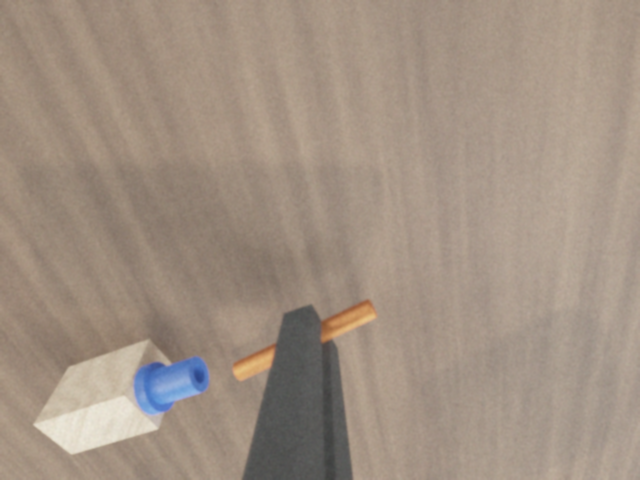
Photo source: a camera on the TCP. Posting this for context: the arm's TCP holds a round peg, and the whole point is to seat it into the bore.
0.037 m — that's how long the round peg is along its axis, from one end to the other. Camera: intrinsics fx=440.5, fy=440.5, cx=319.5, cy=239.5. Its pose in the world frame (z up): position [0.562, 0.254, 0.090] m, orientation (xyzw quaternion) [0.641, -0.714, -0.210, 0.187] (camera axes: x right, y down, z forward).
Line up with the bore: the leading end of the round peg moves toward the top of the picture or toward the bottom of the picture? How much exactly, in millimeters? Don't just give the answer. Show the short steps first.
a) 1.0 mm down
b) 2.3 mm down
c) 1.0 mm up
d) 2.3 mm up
Tip at (237, 371), bore at (199, 374)
Gap along the axis ≈ 12.3 mm
Pushed straight in, it lands at (195, 384)
Its miss has a component of 9.1 px toward the bottom of the picture
Scale that way ≈ 3.99 px/mm
Offset = 9.1 / 3.99 = 2.3 mm
Answer: d

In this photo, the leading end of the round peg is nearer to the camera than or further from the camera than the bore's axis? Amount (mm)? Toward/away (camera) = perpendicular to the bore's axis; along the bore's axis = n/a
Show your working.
Tip at (237, 371), bore at (199, 374)
Gap along the axis ≈ 12.3 mm
Pushed straight in, it lands at (195, 384)
Its miss has a component of 6.0 px nearer to the camera
Scale that way ≈ 2.21 px/mm
Offset = 6.0 / 2.21 = 2.7 mm
Answer: Nearer, 2.7 mm

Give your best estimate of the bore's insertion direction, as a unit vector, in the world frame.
[-0.30, 0.95, 0.00]

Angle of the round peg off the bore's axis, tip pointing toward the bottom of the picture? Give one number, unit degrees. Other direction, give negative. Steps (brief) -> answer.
Tip at (237, 371)
30 mm back along its center line: (344, 321)
If it were straight, that would be at (350, 336)
The difference has a component of 16.3 px toward the top of the picture
At about 4.37 px/mm, that's 16.3 / 4.37 = 3.7 mm
Its tail end leans asin(3.7 / 30) = 7° that way, so its tip points toward the bottom of the picture
Answer: +7

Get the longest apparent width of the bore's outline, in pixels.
19 px

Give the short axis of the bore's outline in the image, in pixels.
11 px

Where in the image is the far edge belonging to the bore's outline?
(204, 372)

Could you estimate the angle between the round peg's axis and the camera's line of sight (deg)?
63 degrees

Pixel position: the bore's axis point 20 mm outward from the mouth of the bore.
(267, 352)

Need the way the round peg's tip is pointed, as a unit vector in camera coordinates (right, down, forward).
[-0.87, 0.45, 0.19]

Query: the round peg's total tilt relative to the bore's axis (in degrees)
7 degrees
